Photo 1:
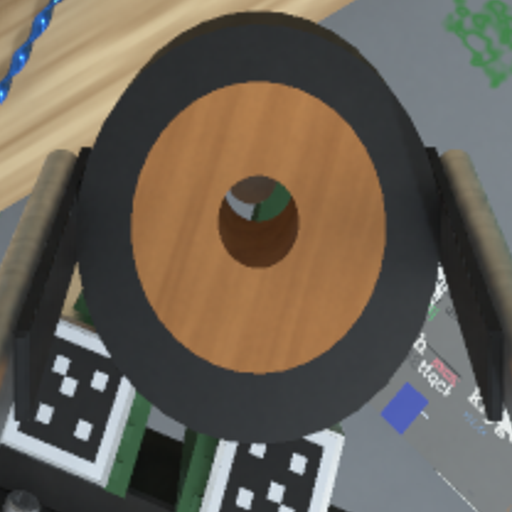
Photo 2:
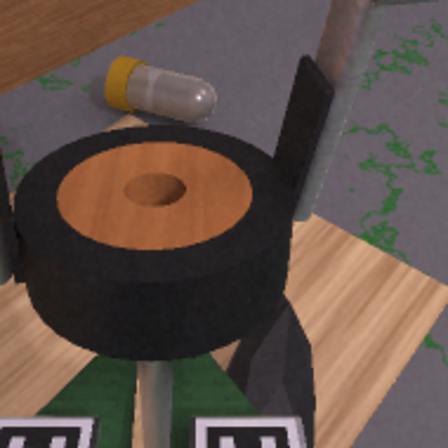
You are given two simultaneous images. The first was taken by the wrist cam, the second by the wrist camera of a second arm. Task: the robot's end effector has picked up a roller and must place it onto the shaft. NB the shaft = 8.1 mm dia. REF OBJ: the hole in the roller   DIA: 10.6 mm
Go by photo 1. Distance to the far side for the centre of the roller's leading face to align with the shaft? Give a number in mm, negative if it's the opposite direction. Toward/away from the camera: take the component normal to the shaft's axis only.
0.4
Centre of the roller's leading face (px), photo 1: (258, 180)
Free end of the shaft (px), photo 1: (251, 174)
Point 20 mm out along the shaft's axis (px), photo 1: (250, 221)
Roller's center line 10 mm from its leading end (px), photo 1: (258, 203)
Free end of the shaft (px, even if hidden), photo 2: (153, 285)
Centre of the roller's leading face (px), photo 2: (158, 264)
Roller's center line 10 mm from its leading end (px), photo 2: (156, 221)
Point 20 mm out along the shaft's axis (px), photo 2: (150, 197)
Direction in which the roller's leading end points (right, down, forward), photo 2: [0.00, 0.84, 0.54]
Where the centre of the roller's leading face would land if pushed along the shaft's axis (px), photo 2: (158, 283)
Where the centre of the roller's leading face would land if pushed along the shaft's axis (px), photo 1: (258, 171)
